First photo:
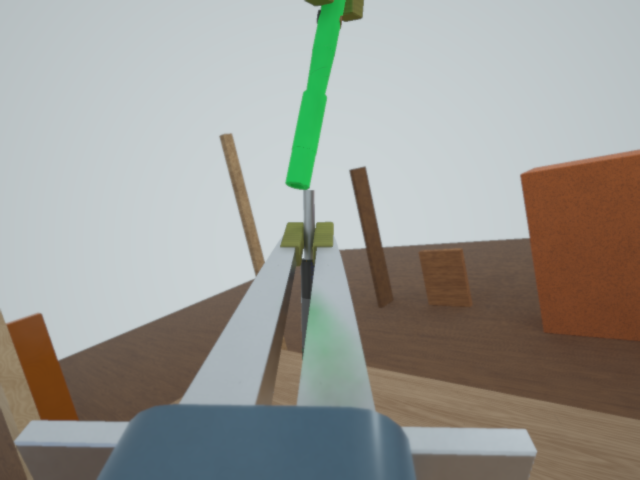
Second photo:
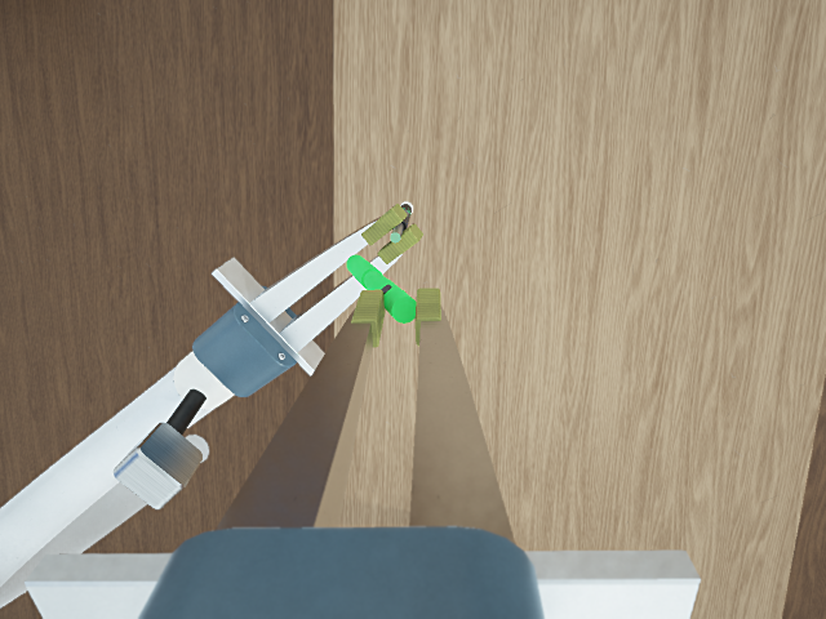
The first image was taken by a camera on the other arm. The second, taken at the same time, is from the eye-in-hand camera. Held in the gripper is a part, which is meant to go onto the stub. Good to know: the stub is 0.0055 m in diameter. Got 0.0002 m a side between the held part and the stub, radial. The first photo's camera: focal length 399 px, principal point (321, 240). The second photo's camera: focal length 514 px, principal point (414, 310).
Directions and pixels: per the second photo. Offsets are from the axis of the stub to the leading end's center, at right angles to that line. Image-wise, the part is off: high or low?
Low
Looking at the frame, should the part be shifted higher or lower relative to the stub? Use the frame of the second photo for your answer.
Higher
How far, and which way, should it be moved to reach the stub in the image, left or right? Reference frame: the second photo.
21.0 mm right
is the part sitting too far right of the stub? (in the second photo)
no
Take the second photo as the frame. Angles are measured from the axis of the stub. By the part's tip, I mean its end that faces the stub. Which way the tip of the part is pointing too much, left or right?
It points too much to the left.
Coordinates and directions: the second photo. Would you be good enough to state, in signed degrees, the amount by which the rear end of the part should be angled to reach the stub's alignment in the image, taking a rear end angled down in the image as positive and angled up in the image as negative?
+3°
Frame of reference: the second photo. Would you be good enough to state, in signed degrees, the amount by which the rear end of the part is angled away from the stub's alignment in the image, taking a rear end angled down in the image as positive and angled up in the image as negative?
-3°
